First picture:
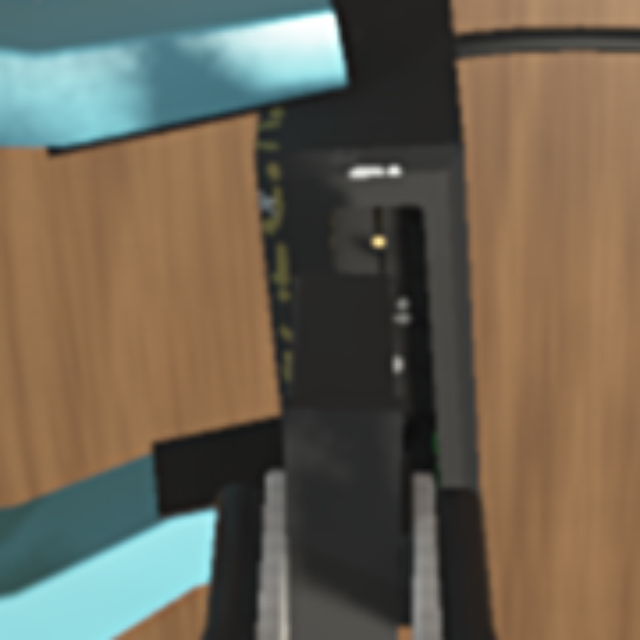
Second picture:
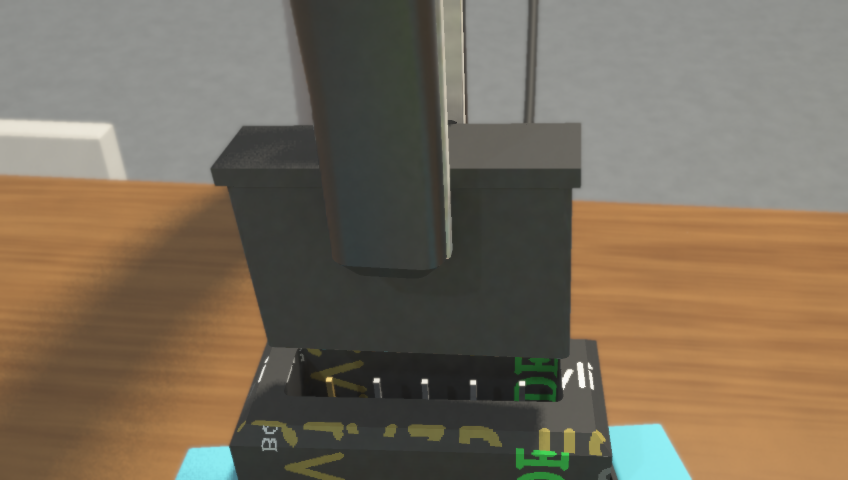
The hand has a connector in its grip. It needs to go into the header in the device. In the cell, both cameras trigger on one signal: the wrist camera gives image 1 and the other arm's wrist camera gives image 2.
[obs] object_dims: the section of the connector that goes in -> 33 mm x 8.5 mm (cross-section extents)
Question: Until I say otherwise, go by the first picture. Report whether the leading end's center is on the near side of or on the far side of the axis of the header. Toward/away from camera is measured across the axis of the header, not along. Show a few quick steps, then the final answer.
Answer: The first picture: leading end at [343, 427], header at [386, 357]
The second picture: leading end at [419, 328], header at [424, 372]
Let g be the gap along the axis, d the offset away from the first picture's camera, and s the offset to the right in the first picture
s ≈ -4.0 mm
In the first picture it looks 6.4 mm out along the axis: 0.57 g + 0.82 d + 0.02 s = 6.4
In the second picture it looks 4.8 mm out along the axis: 0.72 g - 0.13 d + 0.68 s = 4.8
Solving: g = 10.5 mm, d = 0.6 mm
=> Far side
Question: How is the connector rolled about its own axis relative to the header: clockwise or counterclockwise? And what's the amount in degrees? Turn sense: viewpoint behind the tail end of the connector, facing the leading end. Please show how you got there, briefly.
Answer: Across its leading end, its midline runs from [296, 426] to [390, 428]
Matched to the header, that would run from [296, 429] to [390, 425]
So it's rolled about 4° clockwise
=> 4° clockwise
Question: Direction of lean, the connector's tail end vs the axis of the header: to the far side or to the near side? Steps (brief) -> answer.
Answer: Leading end at [343, 427]
20 mm back along its center line: [342, 562]
If it were straight, that would be at [342, 570]
The difference has a component of 7.2 px to the near side
At about 9.08 px/mm, that's 7.2 / 9.08 = 0.8 mm
Its tail end leans asin(0.8 / 20) = 2° that way, so its leading end points to the far side
=> Near side
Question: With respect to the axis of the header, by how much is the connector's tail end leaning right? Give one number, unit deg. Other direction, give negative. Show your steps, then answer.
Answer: Leading end at [343, 427]
20 mm back along its center line: [342, 562]
If it were straight, that would be at [342, 570]
The difference has a component of 0.4 px right
At about 12.26 px/mm, that's 0.4 / 12.26 = 0.0 mm
Its tail end leans asin(0.0 / 20) = 0° that way
=> 0
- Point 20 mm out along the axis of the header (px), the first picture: [388, 486]
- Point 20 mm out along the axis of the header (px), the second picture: [414, 237]
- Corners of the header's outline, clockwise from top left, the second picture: [297, 345], [559, 350], [563, 402], [282, 395]
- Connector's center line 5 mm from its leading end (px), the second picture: [415, 293]
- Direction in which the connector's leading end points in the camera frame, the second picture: [0.08, 0.83, 0.56]
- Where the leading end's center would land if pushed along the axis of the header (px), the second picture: [424, 396]
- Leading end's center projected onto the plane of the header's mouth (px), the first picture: [344, 362]
